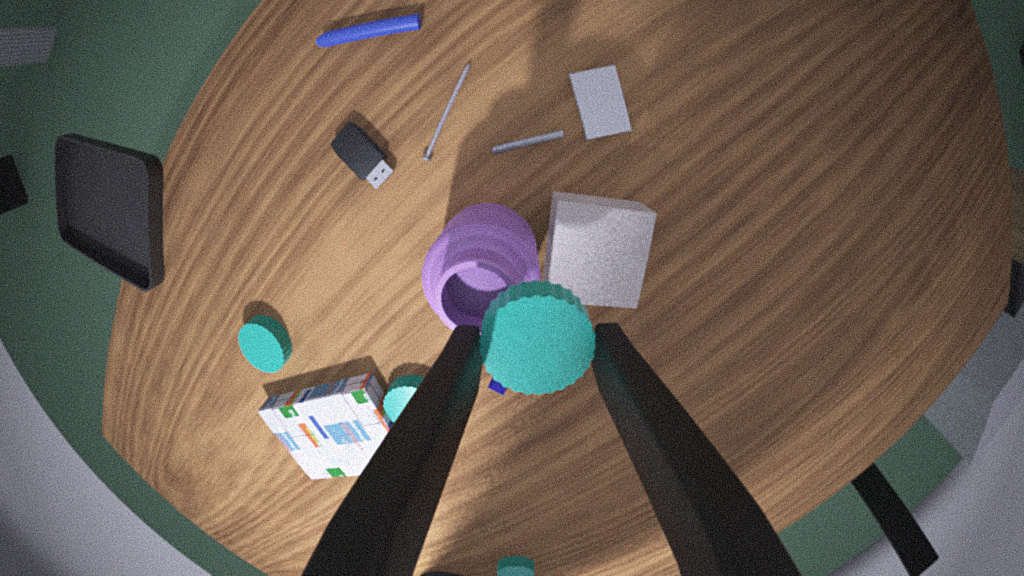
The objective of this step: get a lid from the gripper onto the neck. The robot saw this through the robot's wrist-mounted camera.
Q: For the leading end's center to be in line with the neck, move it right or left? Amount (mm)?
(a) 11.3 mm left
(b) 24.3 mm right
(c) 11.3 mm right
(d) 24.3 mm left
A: d
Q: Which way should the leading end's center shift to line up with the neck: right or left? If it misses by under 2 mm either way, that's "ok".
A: Left
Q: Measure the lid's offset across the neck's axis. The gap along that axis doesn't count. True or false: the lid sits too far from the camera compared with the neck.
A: True
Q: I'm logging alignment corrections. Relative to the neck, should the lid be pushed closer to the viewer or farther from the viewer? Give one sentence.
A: It should be pushed closer to the viewer.
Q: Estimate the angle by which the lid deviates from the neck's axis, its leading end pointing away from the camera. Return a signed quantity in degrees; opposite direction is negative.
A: 0
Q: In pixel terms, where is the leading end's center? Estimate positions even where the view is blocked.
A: (536,330)
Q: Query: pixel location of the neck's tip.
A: (475,300)
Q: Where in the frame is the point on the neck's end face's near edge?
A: (477,261)
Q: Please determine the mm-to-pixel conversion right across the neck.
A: 2.5
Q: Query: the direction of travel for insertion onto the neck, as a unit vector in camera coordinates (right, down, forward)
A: [0.02, -0.39, 0.92]
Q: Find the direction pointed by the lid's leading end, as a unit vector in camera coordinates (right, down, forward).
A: [0.01, -0.39, 0.92]
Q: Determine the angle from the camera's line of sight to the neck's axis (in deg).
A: 26 degrees
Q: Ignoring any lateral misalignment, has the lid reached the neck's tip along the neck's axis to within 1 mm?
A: No
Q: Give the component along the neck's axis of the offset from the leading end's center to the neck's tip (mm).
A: 11.1 mm
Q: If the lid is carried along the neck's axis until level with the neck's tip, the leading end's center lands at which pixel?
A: (535,316)
